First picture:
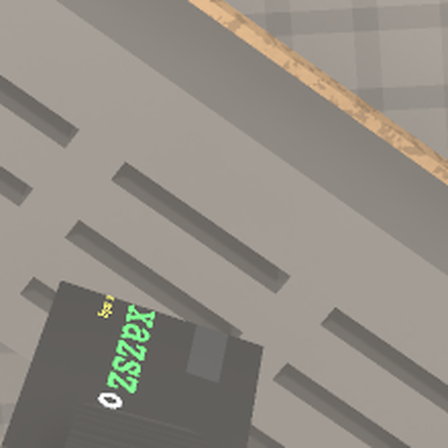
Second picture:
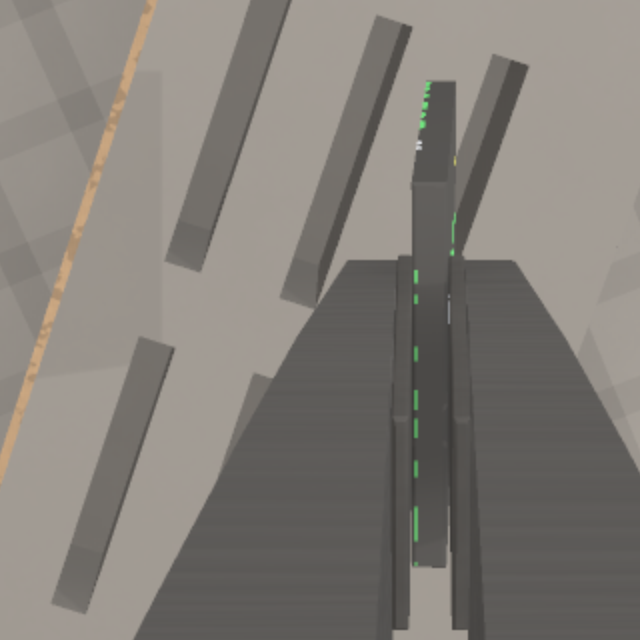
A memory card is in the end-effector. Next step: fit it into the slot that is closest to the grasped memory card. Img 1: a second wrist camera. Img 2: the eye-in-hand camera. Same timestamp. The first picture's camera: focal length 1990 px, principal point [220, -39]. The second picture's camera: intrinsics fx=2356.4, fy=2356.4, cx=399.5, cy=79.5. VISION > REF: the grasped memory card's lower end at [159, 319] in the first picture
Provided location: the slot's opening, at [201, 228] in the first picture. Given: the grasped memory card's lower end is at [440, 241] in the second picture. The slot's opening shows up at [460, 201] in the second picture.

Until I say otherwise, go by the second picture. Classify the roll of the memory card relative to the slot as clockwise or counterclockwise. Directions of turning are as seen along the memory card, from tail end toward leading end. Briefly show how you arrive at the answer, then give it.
Across its leading end, its midline runs from [426, 241] to [455, 241]
Matched to the slot, that would run from [427, 237] to [454, 246]
So it's rolled about 19° counterclockwise
=> counterclockwise

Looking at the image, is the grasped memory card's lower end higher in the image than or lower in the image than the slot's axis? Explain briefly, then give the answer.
Leading end at [440, 241], slot at [460, 201]
Gap along the axis ≈ 20.4 mm
Pushed straight in, it lands at [434, 172]
Its miss has a component of 29.2 px toward the top of the picture
Scale that way ≈ 11.87 px/mm
Offset = 29.2 / 11.87 = 2.5 mm
=> higher

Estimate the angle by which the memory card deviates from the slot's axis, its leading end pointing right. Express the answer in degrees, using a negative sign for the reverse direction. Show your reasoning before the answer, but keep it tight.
Leading end at [440, 241]
30 mm back along its center line: [430, 368]
If it were straight, that would be at [454, 378]
The difference has a component of 24.8 px left
At about 16.52 px/mm, that's 24.8 / 16.52 = 1.5 mm
Its tail end leans asin(1.5 / 30) = 3° that way, so its leading end points right
=> +3

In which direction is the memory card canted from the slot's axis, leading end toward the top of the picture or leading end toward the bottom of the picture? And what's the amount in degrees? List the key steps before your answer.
Leading end at [440, 241]
30 mm back along its center line: [430, 368]
If it were straight, that would be at [454, 378]
The difference has a component of 10.0 px toward the top of the picture
At about 15.73 px/mm, that's 10.0 / 15.73 = 0.6 mm
Its tail end leans asin(0.6 / 30) = 1° that way, so its leading end points toward the bottom of the picture
=> down, 1°

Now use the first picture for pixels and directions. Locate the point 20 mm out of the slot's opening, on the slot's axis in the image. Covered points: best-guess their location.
[186, 308]

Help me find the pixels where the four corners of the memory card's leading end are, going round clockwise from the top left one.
[61, 279], [263, 345], [258, 360], [56, 294]

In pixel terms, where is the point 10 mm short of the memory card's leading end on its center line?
[147, 368]

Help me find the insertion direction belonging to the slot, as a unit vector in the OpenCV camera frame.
[0.07, -0.32, 0.94]

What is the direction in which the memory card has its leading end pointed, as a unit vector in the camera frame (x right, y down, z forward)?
[0.11, -0.36, 0.93]

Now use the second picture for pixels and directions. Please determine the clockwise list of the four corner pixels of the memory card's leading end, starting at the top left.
[426, 80], [455, 80], [454, 399], [426, 398]

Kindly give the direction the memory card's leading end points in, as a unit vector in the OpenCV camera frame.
[0.04, -0.19, 0.98]

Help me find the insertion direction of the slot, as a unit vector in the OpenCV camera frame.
[-0.01, -0.21, 0.98]

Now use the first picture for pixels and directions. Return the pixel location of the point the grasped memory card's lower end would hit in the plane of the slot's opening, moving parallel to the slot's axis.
[176, 237]

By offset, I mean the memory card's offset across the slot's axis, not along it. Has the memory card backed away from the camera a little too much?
Yes
